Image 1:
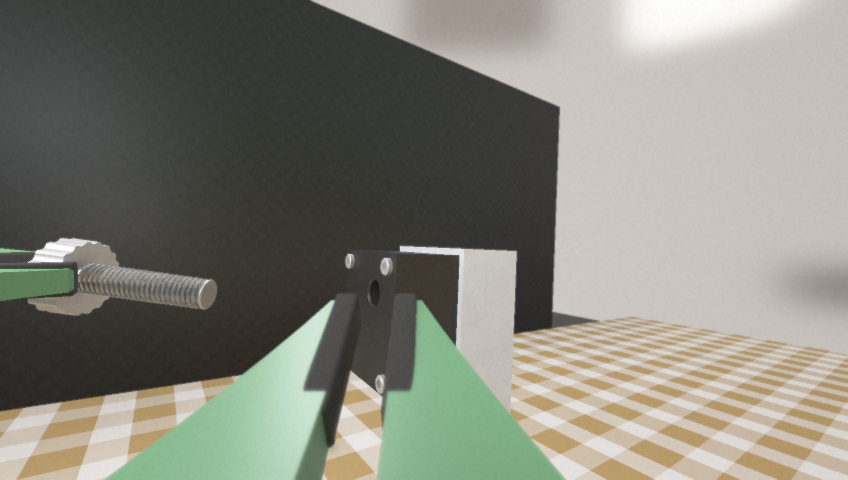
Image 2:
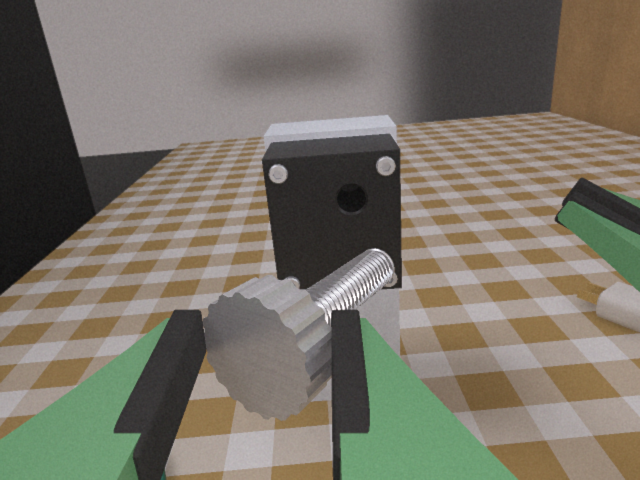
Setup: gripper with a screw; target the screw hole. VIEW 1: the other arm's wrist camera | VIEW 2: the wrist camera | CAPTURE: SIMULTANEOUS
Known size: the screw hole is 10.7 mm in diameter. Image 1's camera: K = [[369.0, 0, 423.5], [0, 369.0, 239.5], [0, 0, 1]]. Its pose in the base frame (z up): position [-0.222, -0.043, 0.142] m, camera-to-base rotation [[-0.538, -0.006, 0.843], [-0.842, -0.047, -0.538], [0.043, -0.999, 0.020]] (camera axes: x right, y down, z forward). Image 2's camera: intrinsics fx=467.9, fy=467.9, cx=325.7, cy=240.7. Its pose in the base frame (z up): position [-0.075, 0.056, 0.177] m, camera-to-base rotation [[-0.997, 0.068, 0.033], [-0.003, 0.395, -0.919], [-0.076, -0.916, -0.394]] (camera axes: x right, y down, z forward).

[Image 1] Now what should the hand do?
Swing the screw's tail end 9° down in the image and 31° towards the camera, pivoting on its tip. Shift the screw 0.001 m down in the image and 0.004 m away from the camera. Then guide it straight in.
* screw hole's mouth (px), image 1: (373, 293)
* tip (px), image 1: (209, 294)
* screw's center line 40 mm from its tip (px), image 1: (86, 277)
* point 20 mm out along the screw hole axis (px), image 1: (326, 294)
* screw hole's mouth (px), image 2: (351, 199)
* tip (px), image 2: (377, 266)
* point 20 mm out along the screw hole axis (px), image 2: (354, 218)
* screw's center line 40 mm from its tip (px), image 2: (280, 337)
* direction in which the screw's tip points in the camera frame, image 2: [0.53, -0.28, 0.80]
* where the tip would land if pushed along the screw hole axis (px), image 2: (361, 194)
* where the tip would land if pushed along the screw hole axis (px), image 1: (377, 289)
